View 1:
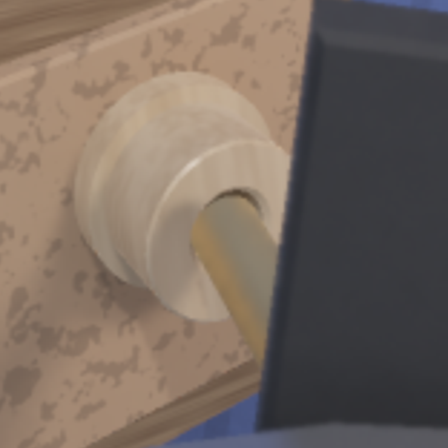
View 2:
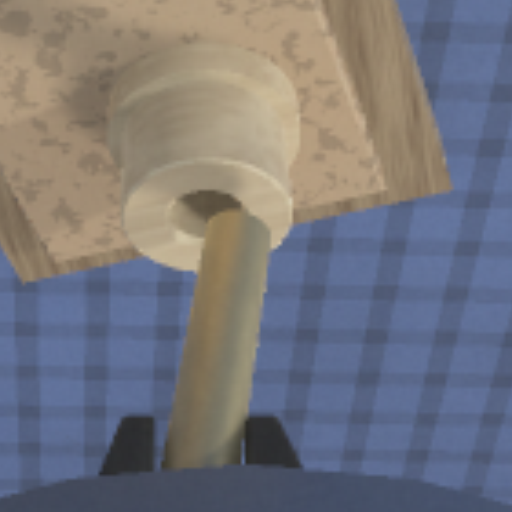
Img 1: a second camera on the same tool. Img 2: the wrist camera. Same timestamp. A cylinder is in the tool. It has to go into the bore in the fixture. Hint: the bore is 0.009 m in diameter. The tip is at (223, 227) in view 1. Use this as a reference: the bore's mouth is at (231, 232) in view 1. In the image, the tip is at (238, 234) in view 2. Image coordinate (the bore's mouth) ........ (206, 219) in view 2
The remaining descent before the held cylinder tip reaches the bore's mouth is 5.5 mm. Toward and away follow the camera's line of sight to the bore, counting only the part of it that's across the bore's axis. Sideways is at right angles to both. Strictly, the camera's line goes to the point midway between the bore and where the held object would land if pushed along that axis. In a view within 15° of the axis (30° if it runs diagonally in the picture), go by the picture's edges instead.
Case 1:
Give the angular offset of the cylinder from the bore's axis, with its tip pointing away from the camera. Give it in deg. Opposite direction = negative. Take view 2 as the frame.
4
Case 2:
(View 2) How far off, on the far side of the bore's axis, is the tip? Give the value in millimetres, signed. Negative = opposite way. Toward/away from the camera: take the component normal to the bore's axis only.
-4.2
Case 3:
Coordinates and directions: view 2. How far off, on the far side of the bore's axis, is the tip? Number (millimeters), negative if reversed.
-4.2
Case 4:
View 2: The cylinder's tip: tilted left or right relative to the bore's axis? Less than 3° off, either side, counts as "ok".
Right
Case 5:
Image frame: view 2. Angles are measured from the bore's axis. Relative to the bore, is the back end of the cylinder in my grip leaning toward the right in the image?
No
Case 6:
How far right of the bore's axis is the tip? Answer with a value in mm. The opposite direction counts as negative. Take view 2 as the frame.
3.7
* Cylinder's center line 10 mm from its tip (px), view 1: (259, 288)
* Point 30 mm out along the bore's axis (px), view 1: (377, 373)
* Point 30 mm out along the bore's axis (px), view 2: (215, 471)
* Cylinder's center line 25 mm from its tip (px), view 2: (205, 437)
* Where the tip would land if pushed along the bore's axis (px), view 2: (236, 194)
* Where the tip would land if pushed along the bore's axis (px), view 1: (201, 205)
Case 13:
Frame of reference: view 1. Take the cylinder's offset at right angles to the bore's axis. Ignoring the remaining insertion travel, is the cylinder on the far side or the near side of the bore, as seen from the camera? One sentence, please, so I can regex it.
It is on the near side.
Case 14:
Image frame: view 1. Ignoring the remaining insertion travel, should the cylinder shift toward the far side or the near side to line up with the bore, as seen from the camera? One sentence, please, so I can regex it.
It should shift toward the far side.
